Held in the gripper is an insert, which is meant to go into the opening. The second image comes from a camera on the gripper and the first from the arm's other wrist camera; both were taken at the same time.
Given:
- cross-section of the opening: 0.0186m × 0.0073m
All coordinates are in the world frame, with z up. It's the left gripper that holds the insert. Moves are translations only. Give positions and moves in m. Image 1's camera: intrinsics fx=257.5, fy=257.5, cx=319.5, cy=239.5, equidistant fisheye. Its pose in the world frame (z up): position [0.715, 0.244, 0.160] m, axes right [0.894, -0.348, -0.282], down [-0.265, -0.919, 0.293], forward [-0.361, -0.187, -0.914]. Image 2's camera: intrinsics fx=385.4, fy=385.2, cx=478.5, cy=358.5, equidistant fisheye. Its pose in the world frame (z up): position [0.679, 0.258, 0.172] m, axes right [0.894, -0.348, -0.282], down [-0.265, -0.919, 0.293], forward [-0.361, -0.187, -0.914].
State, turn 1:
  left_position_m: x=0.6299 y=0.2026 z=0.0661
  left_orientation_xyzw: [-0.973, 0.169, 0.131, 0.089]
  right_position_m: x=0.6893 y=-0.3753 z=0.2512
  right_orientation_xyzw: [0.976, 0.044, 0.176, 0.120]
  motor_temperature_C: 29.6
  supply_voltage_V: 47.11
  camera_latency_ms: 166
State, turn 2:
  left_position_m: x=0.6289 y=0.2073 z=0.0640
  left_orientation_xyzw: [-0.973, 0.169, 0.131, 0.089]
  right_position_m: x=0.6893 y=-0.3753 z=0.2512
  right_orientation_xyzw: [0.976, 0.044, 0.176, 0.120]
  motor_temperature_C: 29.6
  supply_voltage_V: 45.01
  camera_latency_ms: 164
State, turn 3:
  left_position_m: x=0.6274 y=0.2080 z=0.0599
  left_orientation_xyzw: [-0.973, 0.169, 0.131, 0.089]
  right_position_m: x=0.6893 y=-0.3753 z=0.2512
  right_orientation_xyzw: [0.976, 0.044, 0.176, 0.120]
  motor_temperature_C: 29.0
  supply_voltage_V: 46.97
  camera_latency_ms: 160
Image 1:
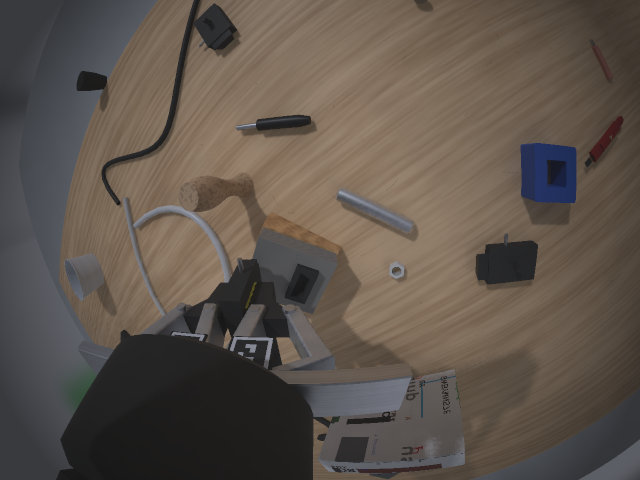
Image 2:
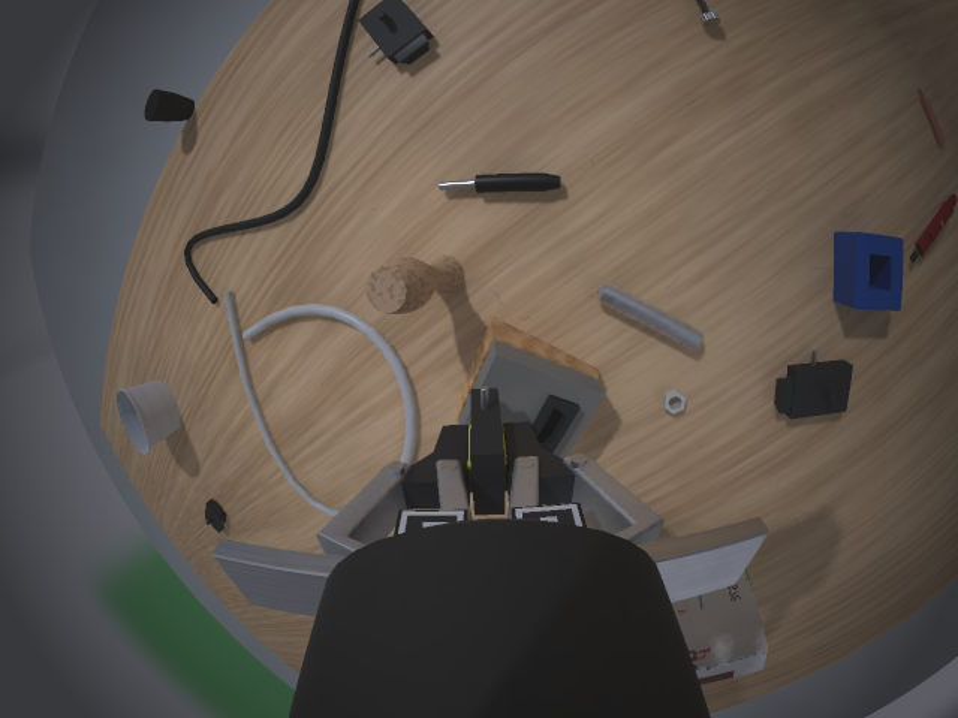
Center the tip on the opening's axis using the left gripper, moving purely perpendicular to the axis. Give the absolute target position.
x=0.6473 y=0.1891 z=0.0509
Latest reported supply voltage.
46.97 V
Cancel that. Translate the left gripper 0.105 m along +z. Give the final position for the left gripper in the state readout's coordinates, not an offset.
x=0.6274 y=0.2080 z=0.1649
